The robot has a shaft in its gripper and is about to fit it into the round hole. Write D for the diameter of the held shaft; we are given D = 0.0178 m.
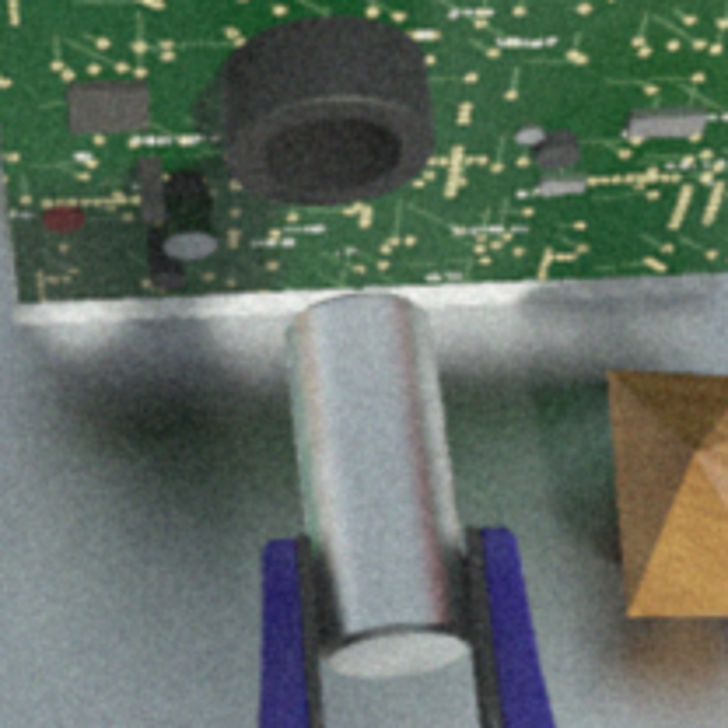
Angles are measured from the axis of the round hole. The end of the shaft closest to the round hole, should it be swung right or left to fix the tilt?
It should be swung right.
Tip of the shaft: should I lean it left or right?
Right.
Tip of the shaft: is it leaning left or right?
Left.
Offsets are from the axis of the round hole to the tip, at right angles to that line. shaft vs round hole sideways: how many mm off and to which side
1.4 mm, right
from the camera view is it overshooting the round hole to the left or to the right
to the right
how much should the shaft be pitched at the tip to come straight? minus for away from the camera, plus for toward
-3°
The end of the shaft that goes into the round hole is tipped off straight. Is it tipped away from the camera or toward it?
toward
